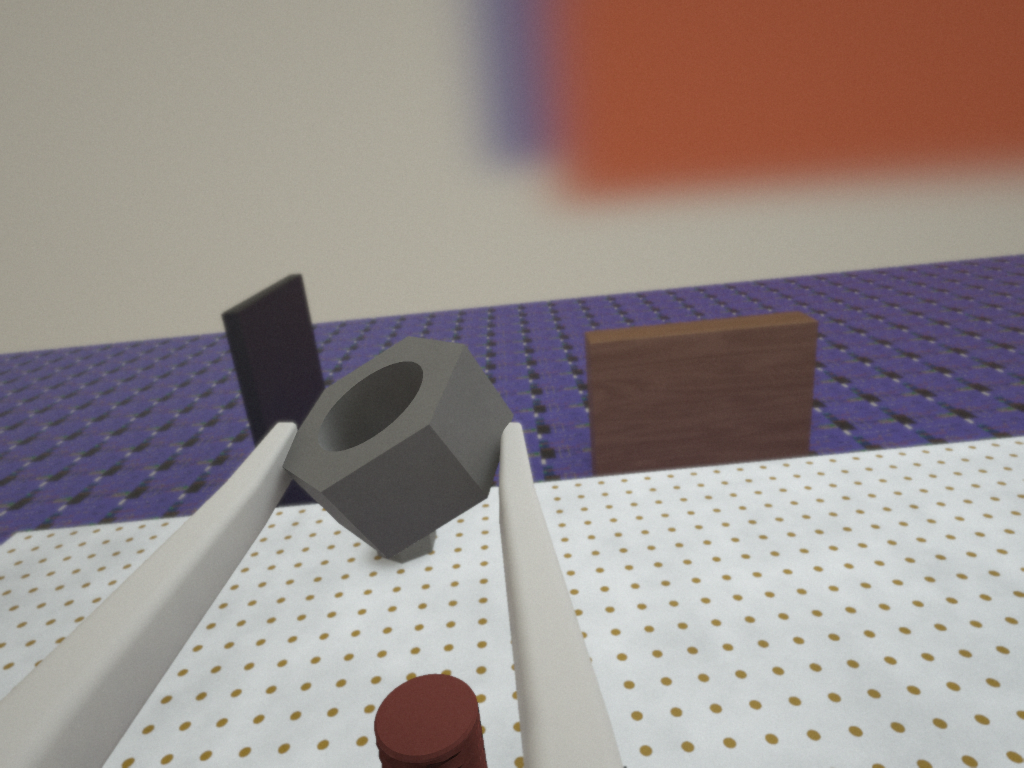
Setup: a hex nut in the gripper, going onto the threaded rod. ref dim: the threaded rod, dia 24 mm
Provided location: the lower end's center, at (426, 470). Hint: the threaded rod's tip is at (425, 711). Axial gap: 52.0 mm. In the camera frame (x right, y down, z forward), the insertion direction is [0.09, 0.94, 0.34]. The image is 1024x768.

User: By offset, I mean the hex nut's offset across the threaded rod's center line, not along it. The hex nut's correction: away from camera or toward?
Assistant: Toward the camera.
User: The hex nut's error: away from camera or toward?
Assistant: Away from the camera.
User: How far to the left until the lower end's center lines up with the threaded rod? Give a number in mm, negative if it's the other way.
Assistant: +8.7
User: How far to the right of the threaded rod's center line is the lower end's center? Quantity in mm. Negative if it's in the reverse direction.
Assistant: +8.7
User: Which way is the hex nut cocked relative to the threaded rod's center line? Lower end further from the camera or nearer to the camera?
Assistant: Further
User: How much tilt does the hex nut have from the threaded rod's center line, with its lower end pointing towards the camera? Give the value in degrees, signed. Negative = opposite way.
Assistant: -9
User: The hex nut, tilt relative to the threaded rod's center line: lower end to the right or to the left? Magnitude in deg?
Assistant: 26 degrees right
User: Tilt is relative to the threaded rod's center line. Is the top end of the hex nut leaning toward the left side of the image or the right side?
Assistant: Left side
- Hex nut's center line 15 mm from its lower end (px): (385, 422)
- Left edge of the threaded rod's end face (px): (376, 724)
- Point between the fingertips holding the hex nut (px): (400, 443)
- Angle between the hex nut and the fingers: 81 degrees
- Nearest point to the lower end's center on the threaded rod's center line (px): (388, 506)
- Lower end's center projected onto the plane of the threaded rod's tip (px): (456, 662)
